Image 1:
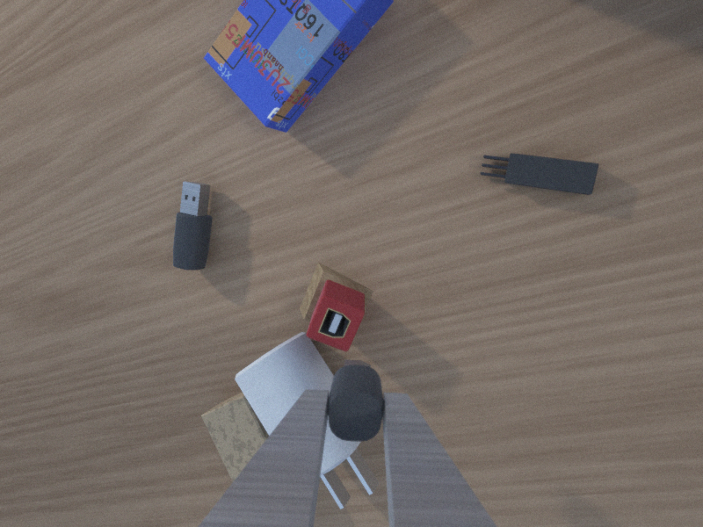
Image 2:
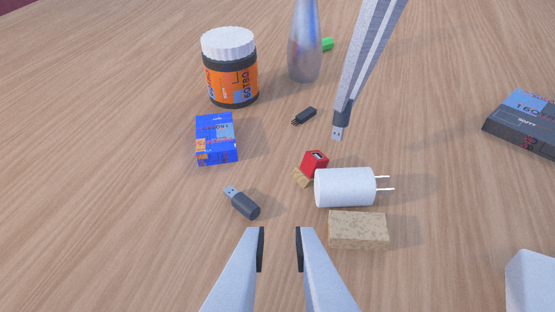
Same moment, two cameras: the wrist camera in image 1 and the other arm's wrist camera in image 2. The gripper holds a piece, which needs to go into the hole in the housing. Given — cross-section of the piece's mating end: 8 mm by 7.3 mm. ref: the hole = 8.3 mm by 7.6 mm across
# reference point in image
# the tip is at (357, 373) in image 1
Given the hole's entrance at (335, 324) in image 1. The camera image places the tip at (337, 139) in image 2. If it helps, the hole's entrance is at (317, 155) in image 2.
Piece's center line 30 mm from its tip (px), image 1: (355, 412)
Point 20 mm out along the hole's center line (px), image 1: (330, 353)
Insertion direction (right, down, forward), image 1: [0.03, -0.25, 0.97]
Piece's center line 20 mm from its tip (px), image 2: (341, 115)
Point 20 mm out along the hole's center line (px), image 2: (326, 134)
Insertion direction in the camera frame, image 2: [-0.29, 0.82, 0.50]
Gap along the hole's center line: 0.0174 m
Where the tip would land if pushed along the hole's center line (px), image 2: (329, 157)
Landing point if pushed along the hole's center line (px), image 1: (358, 346)
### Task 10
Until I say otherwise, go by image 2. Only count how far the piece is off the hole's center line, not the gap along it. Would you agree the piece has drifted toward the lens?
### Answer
No
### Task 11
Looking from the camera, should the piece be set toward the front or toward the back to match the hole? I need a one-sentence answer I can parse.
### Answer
It should be set toward the front.
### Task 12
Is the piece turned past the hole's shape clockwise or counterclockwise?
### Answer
counterclockwise
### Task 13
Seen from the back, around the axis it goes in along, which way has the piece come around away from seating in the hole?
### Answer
Counterclockwise
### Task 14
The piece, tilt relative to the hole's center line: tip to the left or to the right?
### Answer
Right
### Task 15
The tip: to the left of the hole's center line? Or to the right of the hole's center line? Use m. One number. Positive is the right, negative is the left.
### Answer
0.0093
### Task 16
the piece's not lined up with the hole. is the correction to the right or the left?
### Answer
to the left
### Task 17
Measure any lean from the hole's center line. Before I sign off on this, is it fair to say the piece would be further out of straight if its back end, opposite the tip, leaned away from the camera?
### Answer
Yes
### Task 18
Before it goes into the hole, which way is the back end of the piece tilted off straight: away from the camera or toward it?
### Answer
The back end is tilted 3.8° away from the camera.
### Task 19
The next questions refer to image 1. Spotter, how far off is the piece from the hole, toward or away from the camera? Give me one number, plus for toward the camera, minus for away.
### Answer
-6.8 mm
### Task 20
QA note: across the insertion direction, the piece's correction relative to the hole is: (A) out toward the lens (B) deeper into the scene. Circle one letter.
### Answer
A
